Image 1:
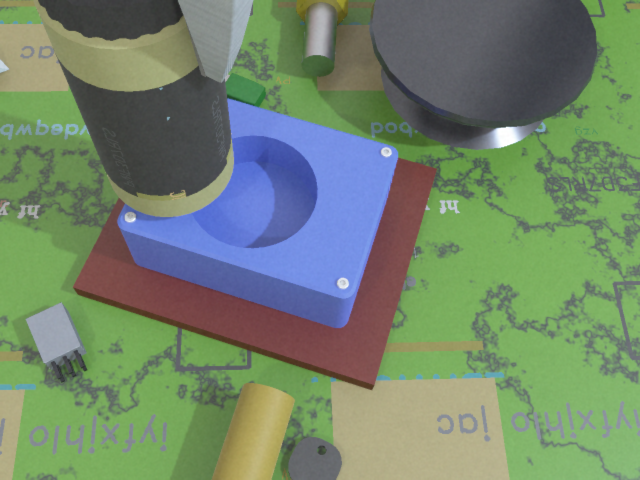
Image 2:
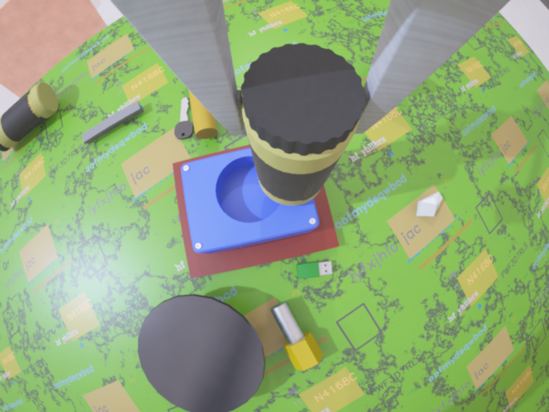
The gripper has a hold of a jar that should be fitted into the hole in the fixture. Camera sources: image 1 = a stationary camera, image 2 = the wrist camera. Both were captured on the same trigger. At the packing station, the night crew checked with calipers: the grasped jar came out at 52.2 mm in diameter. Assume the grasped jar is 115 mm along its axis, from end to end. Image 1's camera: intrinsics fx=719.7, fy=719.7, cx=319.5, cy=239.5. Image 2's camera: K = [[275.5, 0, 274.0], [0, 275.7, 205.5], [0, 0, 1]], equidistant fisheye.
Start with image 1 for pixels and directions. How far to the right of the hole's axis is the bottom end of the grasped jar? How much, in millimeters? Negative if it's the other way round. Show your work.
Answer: Bottom at [171, 164], hole at [252, 189]
Gap along the axis ≈ 6.3 mm
Pushed straight in, it lands at [173, 172]
Its miss has a component of 75.0 px to the left
Scale that way ≈ 2.37 px/mm
Offset = 75.0 / 2.37 = 31.6 mm
So: -31.6

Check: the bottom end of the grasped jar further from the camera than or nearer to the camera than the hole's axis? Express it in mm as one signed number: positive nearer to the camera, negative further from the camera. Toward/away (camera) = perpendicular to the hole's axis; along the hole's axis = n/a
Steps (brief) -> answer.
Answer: Image 1: bottom at [171, 164], hole at [252, 189]
Image 2: bottom at [291, 173], hole at [249, 188]
Let g be the gap along the axis, d the offset away from image 1's camera, and s the offset to the right in image 1
s ≈ -31.6 mm
In image 1 it looks 12.9 mm out along the axis: 0.5 g + 0.86 d + 0.09 s = 12.9
In image 2 it looks -1.6 mm out along the axis: 0.27 g - 0.91 d - 0.32 s = -1.6
Solving: g = 6.2 mm, d = 14.7 mm
So: -14.7

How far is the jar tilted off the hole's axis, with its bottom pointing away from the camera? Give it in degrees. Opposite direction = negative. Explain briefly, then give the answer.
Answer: If it were straight, the jar would be seen about 33° from end-on
It's seen about 33° from end-on
Its top leans 33 - 33 = 0°
So: 0
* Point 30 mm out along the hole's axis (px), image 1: [249, 150]
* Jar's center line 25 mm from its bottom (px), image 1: [162, 129]
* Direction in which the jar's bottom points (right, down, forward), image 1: [-0.04, 0.44, 0.90]
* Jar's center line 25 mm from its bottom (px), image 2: [292, 162]
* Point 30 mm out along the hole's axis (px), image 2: [244, 177]
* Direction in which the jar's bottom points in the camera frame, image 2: [0.01, 0.18, 0.98]
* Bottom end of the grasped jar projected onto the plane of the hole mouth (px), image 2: [290, 175]
